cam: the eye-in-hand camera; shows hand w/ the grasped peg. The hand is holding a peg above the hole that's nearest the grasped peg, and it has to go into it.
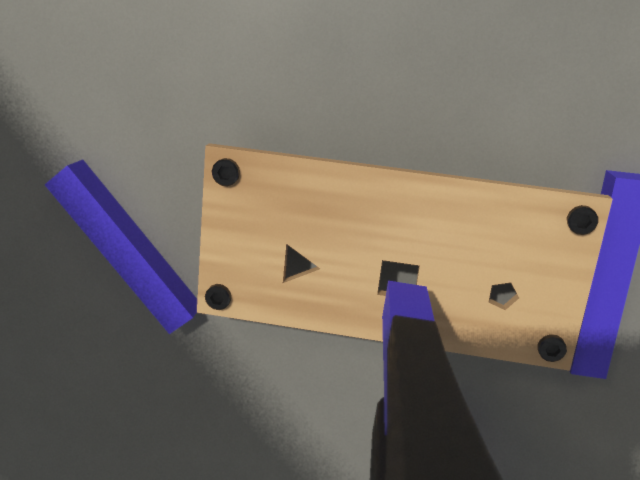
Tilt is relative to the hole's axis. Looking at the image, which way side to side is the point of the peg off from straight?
Left

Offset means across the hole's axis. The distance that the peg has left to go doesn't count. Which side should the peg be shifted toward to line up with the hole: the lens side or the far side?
the lens side

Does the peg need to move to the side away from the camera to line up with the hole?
No

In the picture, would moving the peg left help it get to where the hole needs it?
Yes

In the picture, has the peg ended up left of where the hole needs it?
No

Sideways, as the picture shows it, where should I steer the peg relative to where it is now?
Further left

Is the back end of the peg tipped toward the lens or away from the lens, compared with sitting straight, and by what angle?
Toward the lens, 3°

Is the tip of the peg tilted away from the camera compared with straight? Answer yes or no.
yes

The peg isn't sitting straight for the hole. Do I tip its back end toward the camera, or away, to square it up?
Away
